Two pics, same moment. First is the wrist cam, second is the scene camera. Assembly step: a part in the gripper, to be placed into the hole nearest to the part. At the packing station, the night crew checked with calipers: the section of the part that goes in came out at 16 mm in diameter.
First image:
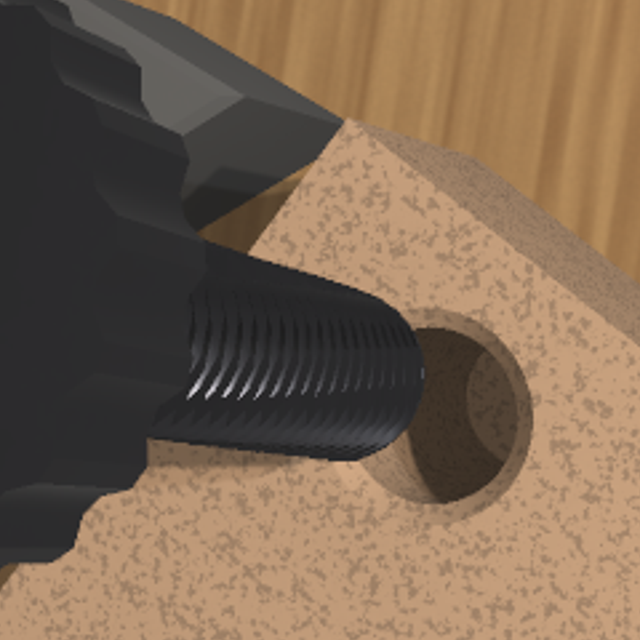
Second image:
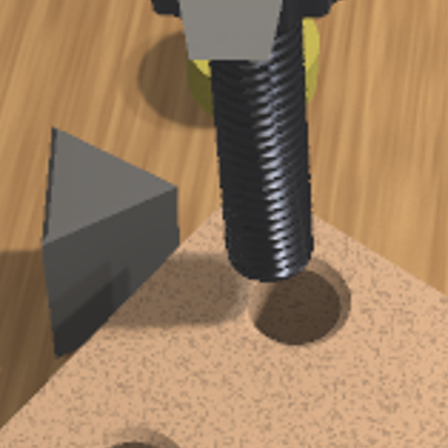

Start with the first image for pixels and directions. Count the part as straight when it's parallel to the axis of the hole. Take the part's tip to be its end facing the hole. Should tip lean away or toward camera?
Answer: away
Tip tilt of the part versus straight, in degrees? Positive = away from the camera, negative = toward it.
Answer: -3°
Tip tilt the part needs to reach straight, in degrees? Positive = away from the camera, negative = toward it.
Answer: +3°
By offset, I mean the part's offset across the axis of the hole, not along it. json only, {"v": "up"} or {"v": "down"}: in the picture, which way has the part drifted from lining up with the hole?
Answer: {"v": "up"}
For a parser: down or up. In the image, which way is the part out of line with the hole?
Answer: up
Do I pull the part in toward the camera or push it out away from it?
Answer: Pull it in toward the camera, 4.1 mm.
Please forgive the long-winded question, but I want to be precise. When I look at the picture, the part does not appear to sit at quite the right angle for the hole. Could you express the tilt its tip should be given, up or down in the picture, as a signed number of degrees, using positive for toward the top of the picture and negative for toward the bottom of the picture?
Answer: +6°
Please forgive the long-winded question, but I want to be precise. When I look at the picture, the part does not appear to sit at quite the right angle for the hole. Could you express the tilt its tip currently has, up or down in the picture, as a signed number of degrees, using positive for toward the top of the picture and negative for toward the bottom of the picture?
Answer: -6°
